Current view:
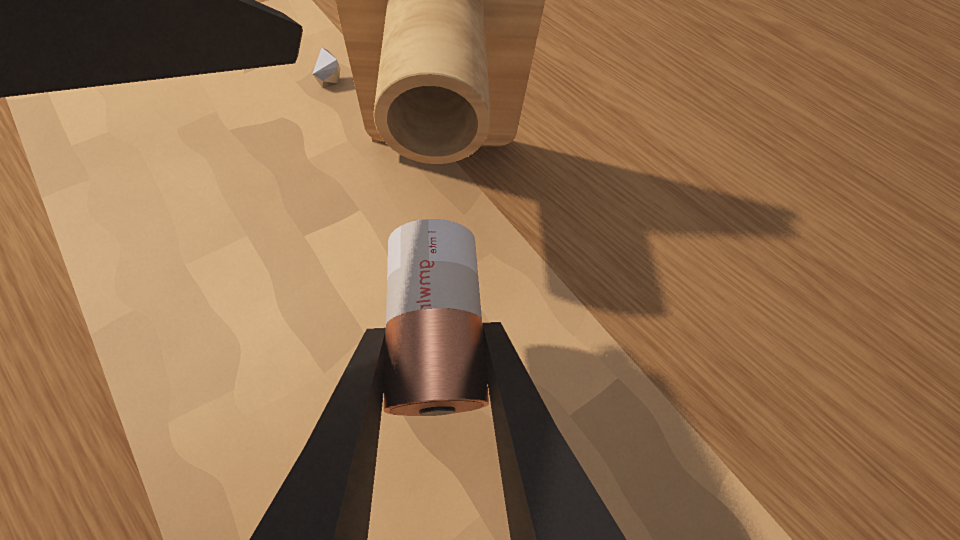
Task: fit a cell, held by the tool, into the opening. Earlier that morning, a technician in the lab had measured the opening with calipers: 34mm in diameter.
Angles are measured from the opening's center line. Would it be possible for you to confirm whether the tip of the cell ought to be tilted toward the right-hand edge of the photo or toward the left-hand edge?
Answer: It ought to be tilted toward the right-hand edge.
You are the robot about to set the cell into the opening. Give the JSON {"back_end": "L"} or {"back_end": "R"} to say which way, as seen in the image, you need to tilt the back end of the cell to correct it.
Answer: {"back_end": "L"}
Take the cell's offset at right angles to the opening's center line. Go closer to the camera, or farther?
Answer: Closer.
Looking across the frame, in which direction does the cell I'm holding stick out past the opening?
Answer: To the right.
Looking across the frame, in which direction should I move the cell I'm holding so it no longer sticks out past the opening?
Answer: To the left.
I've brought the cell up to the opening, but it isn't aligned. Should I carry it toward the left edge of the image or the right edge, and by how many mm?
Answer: The left edge, 1 mm
